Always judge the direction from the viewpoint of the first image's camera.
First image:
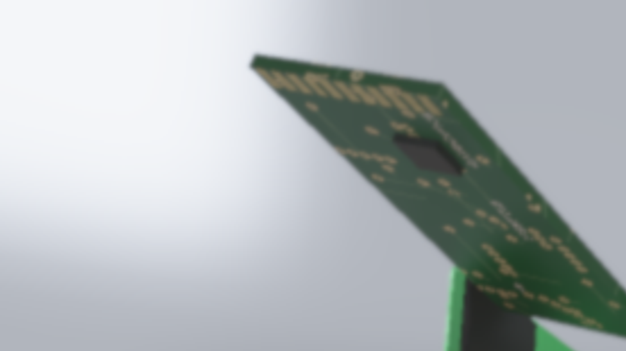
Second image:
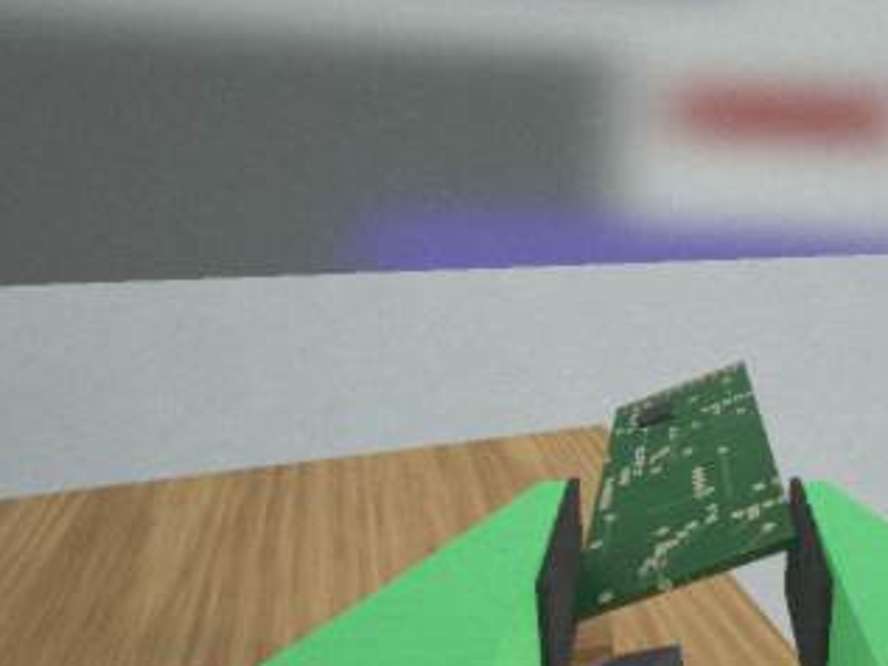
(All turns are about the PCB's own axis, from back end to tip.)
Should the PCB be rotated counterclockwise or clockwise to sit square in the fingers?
counterclockwise

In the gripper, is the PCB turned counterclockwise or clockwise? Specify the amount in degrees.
21° clockwise
